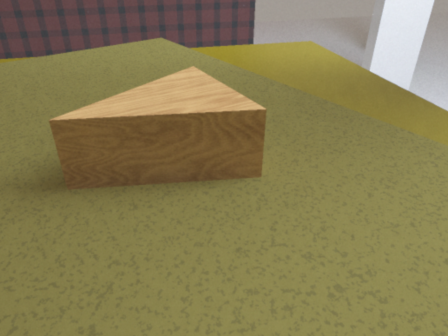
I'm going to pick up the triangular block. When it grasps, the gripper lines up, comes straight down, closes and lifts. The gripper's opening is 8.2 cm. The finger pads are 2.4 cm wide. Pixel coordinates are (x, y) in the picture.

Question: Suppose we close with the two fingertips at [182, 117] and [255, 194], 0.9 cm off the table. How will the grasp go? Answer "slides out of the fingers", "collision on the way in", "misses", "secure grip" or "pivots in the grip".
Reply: collision on the way in
